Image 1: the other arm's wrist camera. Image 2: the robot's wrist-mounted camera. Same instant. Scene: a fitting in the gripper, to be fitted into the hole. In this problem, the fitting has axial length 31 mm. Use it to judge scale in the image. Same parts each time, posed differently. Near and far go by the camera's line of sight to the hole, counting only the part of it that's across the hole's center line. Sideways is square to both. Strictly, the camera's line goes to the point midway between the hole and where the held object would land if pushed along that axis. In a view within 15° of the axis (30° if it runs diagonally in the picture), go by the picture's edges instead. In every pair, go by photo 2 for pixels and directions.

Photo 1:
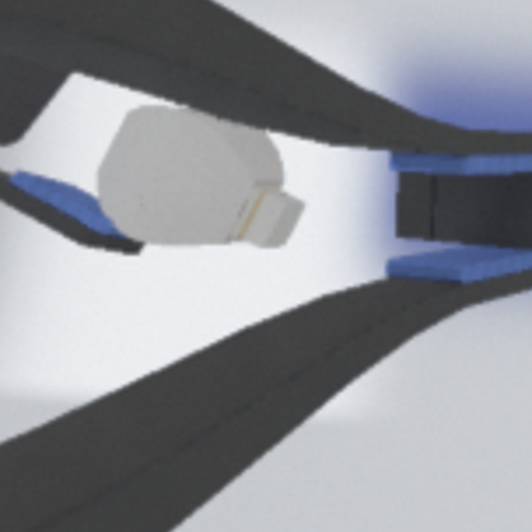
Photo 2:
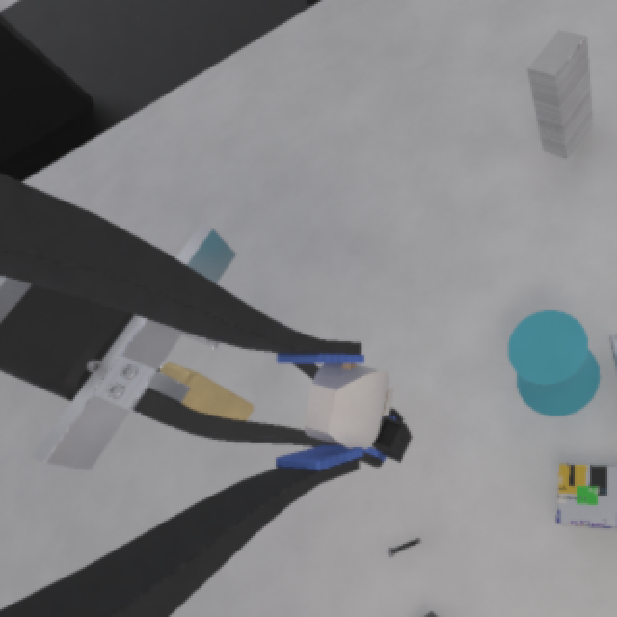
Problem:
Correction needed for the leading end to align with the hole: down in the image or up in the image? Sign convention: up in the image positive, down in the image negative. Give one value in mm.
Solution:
-5.8
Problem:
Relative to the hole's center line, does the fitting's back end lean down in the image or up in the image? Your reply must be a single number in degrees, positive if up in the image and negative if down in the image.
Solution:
-17
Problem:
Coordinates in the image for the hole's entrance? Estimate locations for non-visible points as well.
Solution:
(388, 433)
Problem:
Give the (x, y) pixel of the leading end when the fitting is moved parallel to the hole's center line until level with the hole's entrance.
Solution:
(393, 417)

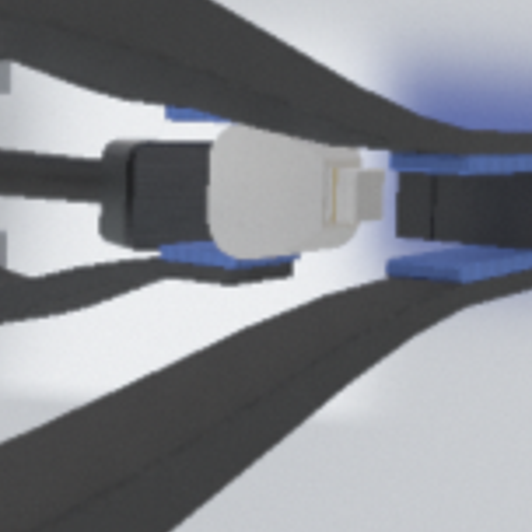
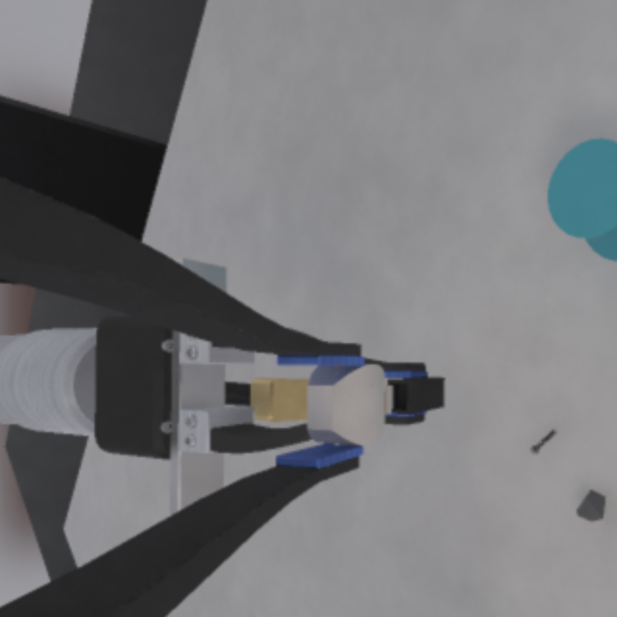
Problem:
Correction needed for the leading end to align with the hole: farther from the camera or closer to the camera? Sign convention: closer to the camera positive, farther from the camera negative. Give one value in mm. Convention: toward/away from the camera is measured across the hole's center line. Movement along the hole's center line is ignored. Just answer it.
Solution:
0.0
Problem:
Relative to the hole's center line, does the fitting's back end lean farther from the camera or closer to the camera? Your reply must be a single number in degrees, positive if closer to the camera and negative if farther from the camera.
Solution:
0
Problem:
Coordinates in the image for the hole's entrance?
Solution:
(398, 396)
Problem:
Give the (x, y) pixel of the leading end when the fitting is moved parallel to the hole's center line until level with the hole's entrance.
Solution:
(398, 396)

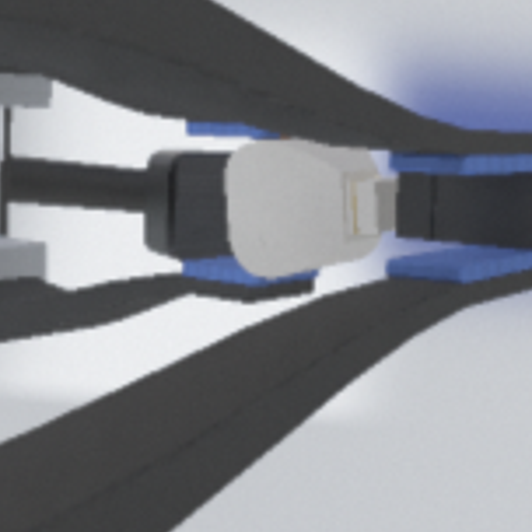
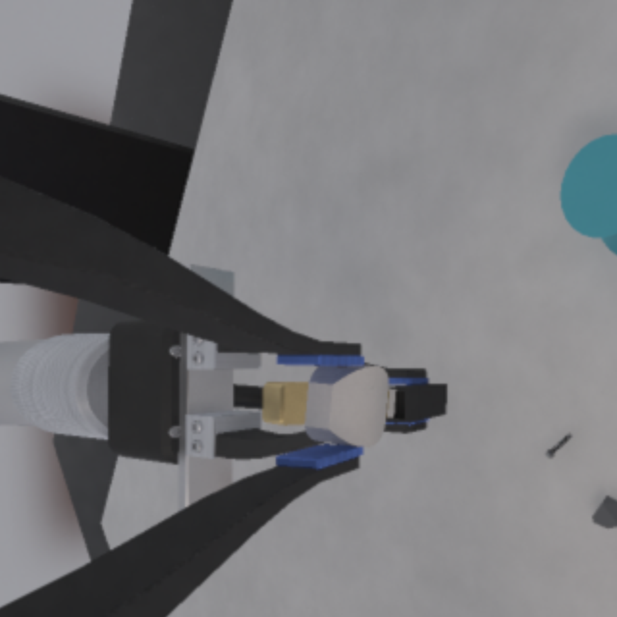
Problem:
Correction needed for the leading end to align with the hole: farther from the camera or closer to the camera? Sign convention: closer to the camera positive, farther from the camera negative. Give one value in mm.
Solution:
-0.2
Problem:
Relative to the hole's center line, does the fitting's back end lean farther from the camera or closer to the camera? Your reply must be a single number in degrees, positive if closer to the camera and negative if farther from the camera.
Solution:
1
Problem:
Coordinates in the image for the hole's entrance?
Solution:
(396, 405)
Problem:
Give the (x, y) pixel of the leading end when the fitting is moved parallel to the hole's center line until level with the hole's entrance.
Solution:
(396, 401)

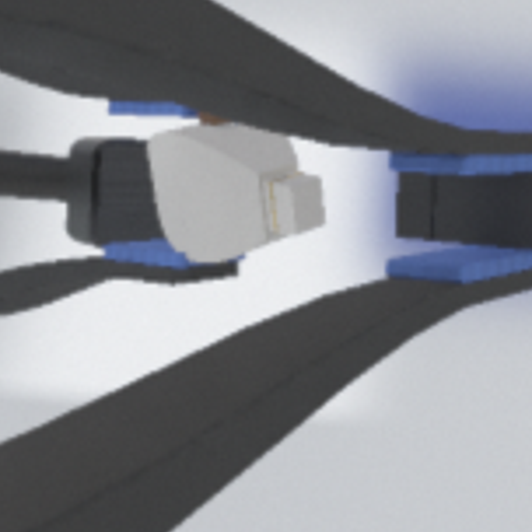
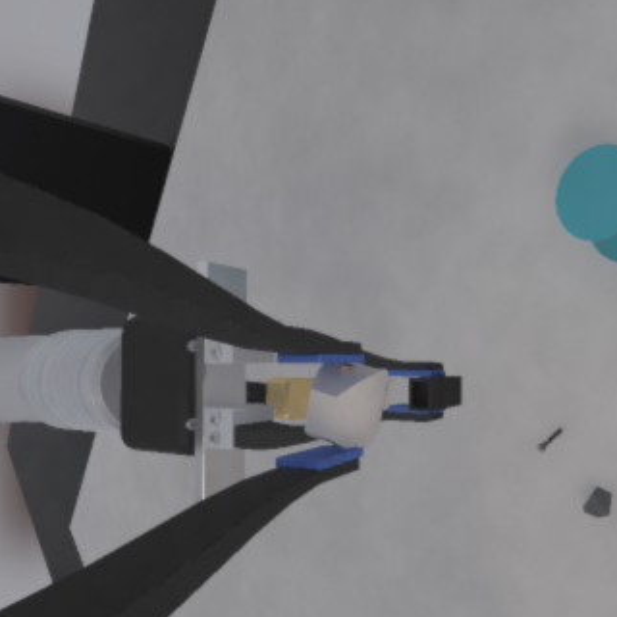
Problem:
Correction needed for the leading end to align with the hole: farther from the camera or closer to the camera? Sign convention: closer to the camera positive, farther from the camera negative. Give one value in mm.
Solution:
3.0
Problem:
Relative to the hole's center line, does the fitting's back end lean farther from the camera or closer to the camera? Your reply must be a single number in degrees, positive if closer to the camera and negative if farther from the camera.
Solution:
-1
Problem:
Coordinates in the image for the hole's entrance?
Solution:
(420, 394)
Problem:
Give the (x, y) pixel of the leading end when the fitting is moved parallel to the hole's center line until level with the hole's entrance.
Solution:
(411, 388)

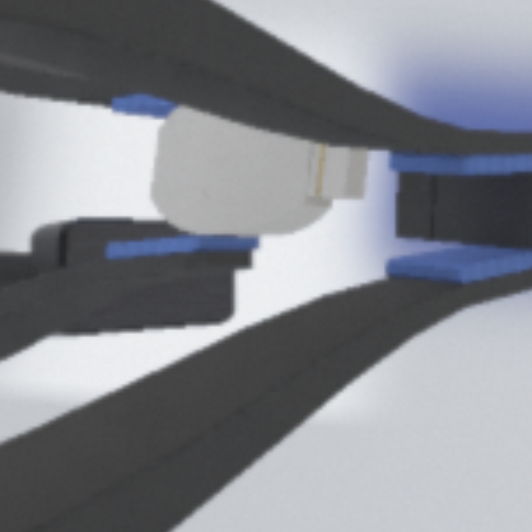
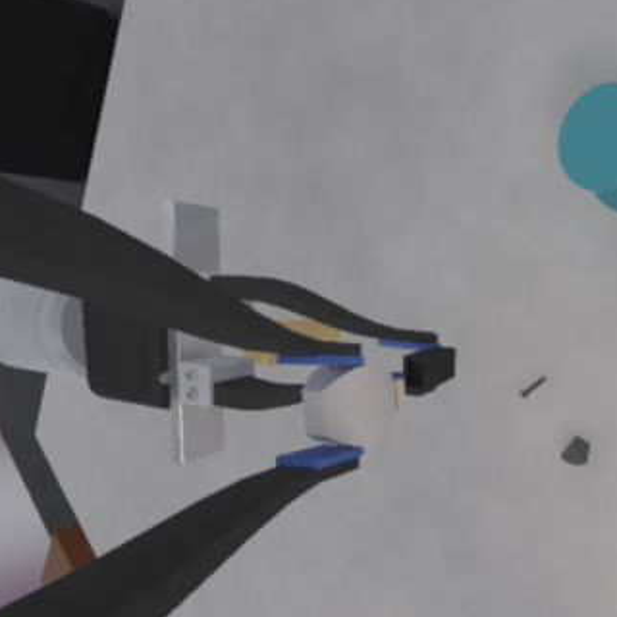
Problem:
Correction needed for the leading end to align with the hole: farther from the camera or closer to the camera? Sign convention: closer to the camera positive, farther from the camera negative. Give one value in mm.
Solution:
2.1
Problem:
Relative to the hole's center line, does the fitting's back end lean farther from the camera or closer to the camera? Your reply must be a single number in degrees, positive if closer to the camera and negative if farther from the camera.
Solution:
-14
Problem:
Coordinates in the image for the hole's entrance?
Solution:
(415, 374)
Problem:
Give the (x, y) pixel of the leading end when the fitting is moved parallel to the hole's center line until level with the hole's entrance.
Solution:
(413, 384)

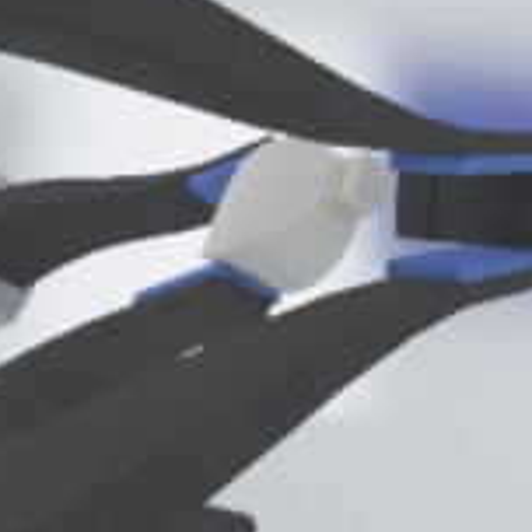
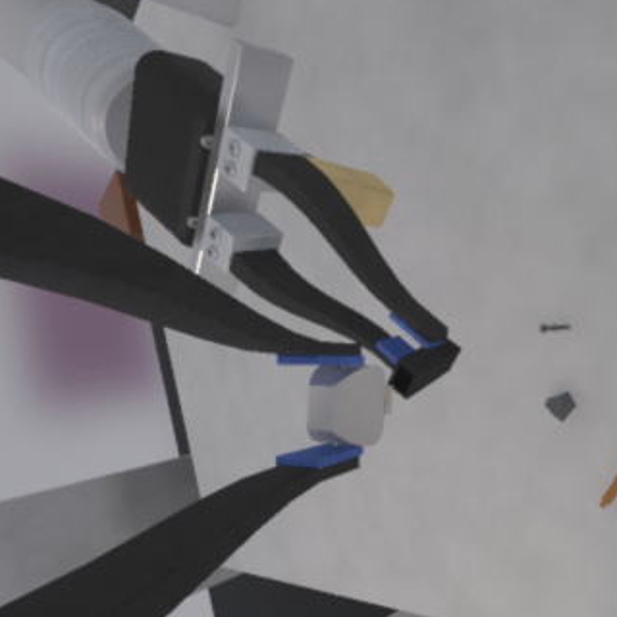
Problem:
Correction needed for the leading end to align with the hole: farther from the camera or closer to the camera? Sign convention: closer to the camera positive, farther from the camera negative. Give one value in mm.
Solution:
1.5
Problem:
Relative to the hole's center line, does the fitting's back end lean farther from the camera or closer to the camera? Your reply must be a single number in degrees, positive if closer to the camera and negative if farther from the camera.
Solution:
17
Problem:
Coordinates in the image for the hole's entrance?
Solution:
(402, 379)
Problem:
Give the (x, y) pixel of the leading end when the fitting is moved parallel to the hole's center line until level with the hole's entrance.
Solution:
(402, 387)
